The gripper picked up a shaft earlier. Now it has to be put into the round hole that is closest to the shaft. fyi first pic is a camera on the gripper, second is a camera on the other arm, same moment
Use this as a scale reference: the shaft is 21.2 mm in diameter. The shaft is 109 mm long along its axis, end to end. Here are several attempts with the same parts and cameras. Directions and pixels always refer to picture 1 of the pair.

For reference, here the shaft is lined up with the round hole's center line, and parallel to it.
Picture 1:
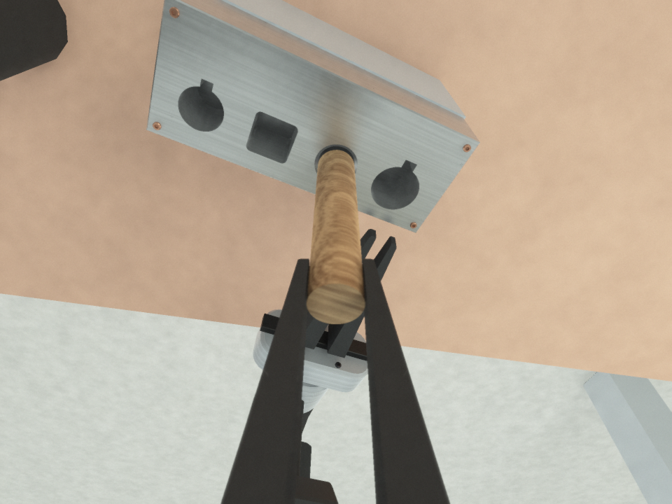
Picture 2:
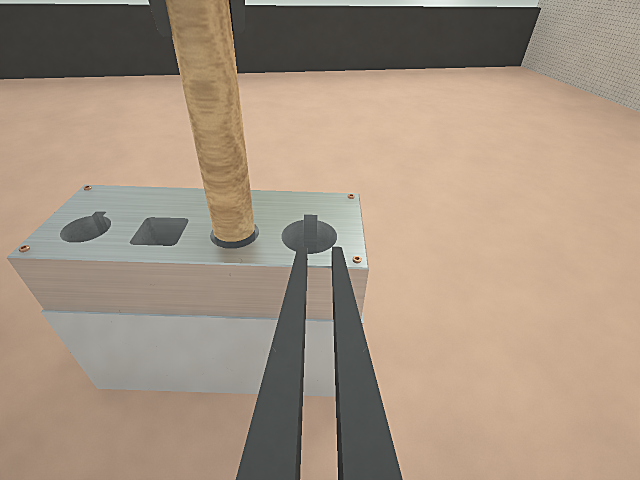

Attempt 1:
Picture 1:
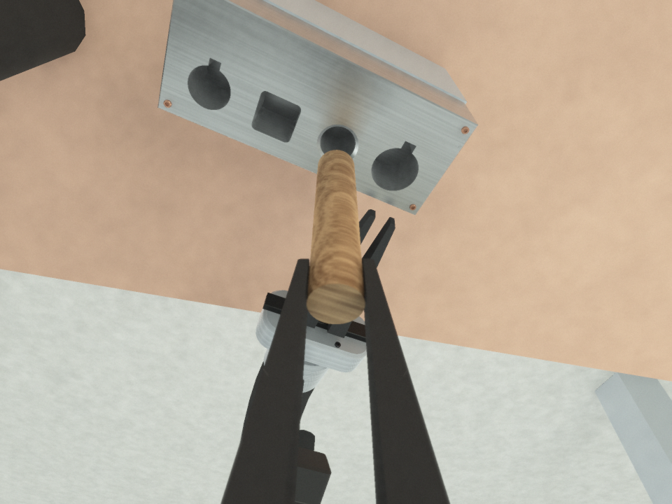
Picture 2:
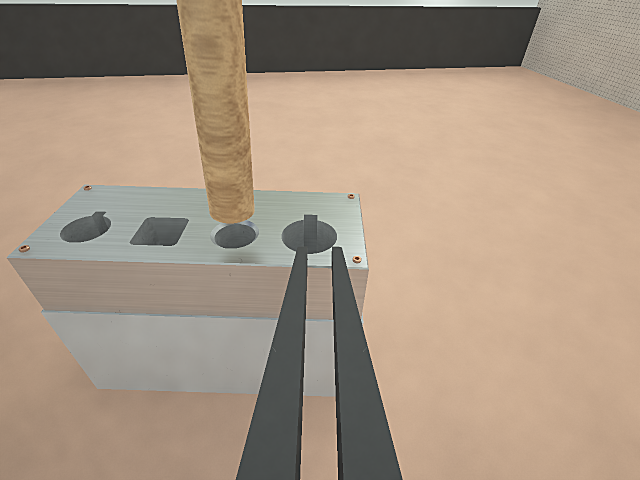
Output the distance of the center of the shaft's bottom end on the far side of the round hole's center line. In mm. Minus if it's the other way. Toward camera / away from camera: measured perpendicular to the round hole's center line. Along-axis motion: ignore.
+6
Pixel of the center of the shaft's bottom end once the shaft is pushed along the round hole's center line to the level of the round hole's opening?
[337, 153]

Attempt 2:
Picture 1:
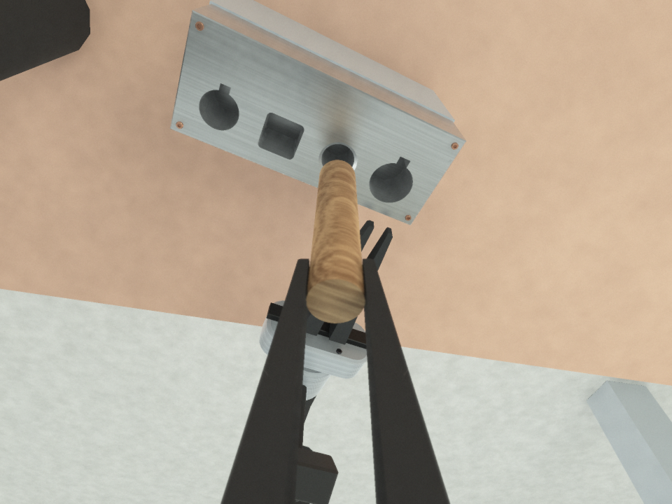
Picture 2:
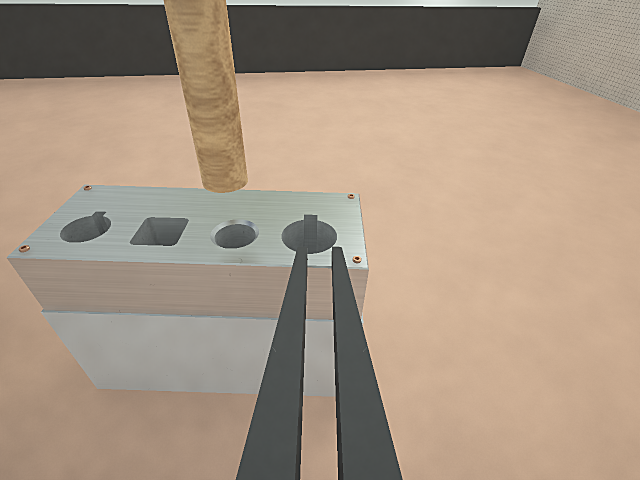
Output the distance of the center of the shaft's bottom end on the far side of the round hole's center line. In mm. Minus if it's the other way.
-3
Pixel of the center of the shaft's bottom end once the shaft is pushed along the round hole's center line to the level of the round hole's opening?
[337, 157]
